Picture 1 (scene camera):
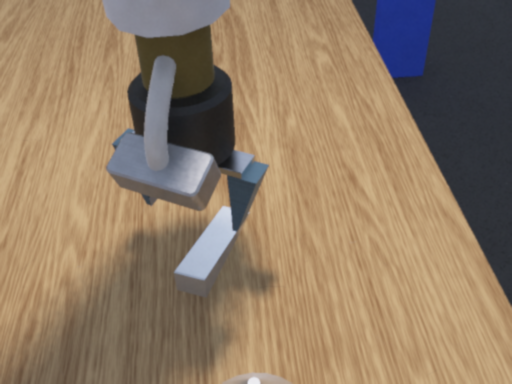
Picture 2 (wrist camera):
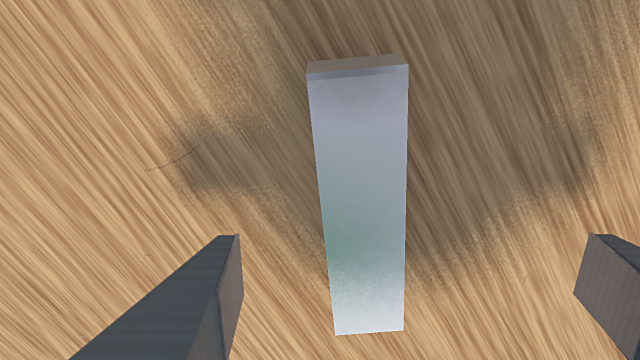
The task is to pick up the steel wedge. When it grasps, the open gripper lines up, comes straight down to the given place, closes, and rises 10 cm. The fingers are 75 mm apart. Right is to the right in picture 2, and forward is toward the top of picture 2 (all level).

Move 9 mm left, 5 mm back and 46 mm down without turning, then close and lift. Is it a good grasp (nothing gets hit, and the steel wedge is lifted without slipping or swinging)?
Yes

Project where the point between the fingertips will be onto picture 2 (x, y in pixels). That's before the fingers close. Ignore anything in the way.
[355, 195]

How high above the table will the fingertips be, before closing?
12 mm
